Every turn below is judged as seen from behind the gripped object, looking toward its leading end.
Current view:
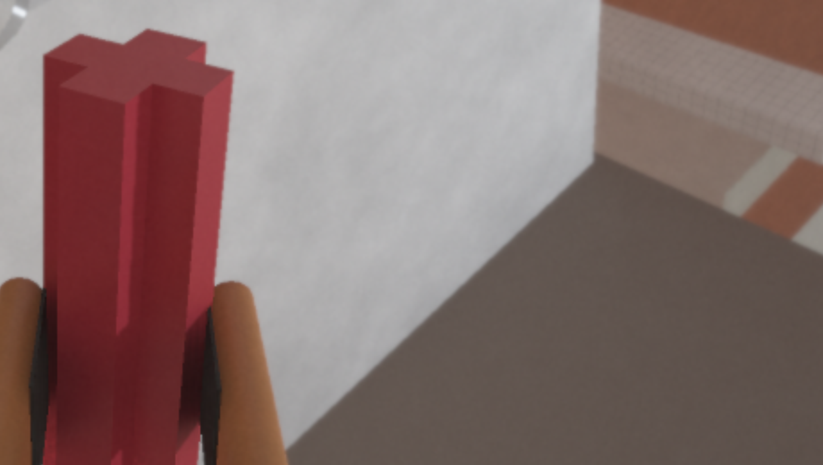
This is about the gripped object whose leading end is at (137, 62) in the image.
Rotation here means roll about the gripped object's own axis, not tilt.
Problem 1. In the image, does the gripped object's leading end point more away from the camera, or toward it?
toward
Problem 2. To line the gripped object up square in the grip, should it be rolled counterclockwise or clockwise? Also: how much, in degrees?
29 degrees clockwise
